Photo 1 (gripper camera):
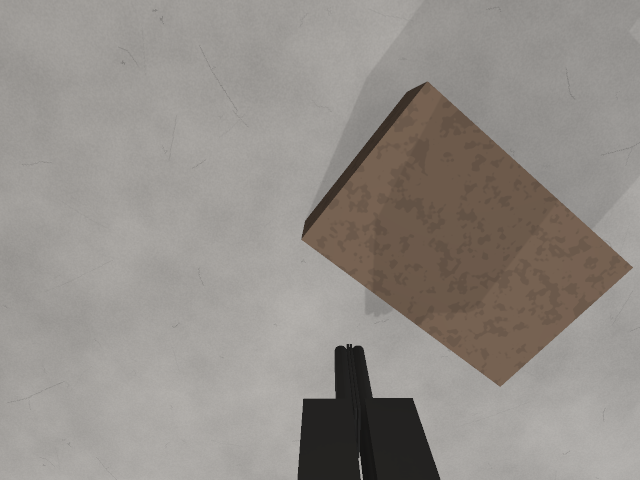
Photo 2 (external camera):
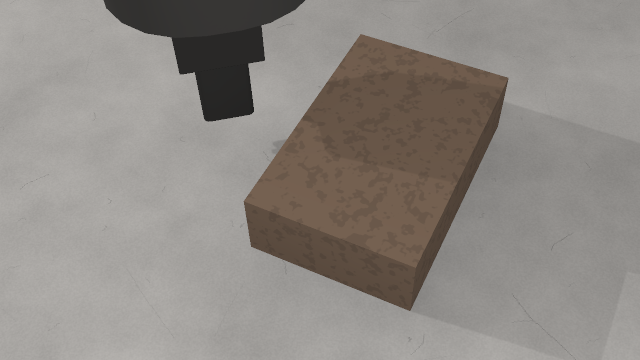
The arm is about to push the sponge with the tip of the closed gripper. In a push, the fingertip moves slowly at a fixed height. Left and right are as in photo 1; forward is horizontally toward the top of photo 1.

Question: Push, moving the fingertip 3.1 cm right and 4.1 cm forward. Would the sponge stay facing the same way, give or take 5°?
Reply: Yes

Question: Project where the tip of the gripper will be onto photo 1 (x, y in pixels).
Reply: [429, 276]

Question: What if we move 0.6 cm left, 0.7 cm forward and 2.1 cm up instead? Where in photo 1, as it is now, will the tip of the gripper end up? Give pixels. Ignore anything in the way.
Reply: [336, 383]

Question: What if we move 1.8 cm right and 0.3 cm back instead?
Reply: [390, 371]

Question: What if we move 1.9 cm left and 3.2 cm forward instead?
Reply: [302, 296]
